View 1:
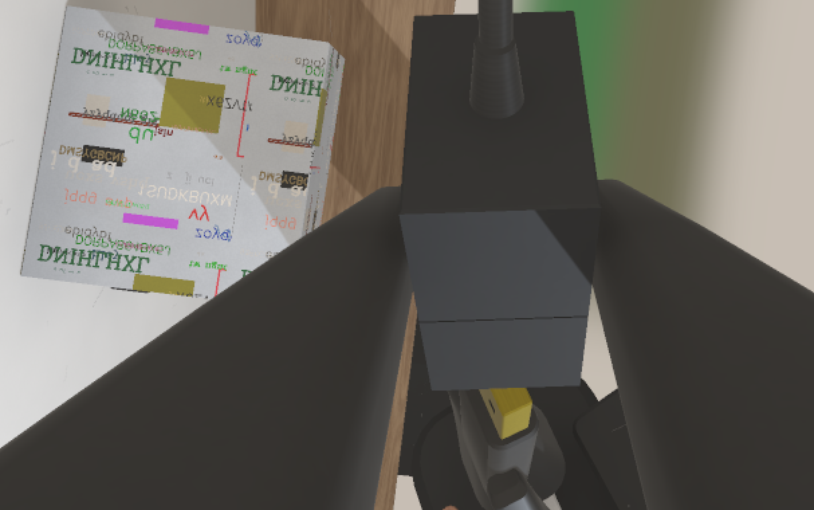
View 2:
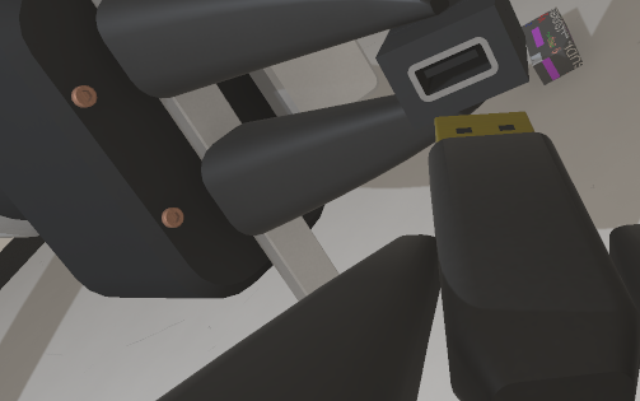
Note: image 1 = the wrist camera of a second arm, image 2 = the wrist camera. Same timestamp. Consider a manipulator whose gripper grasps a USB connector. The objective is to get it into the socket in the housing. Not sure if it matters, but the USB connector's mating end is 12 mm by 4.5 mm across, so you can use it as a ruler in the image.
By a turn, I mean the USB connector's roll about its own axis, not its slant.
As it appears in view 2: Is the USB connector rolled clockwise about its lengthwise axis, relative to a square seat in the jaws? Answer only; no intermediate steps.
Yes

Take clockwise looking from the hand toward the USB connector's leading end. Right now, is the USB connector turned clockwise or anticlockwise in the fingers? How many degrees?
Clockwise, 2°

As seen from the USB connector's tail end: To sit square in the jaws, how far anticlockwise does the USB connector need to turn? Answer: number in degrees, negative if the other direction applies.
2
